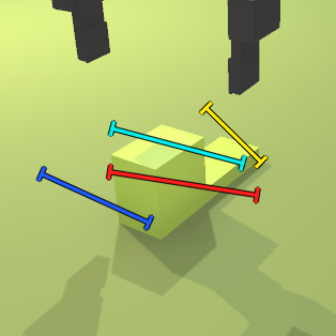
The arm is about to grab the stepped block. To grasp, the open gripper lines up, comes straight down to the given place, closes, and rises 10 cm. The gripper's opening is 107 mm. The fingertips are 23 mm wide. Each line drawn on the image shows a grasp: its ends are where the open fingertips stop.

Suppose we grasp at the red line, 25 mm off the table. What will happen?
It's held firmly, and lifts cleanly.
